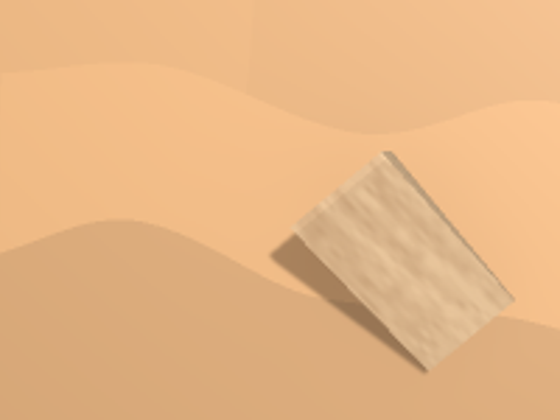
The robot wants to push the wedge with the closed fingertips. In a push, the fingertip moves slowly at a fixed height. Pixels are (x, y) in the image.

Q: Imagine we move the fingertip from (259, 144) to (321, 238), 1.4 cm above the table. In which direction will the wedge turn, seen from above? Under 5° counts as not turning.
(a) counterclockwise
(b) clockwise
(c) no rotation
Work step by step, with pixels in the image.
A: In the image, it goes mostly down.
The center of mass is at (392, 244). Projected to the push's height, it's at (388, 246).
The push's line passes left of the center of mass.
Pushing down, left of the center of mass, turns it counterclockwise.
Answer: a
